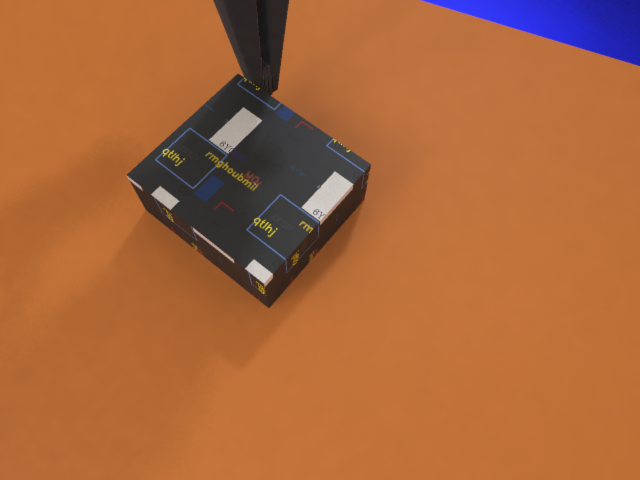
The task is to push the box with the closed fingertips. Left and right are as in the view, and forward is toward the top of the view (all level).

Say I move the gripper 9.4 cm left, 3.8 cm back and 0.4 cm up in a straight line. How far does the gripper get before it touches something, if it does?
About 0.1 cm
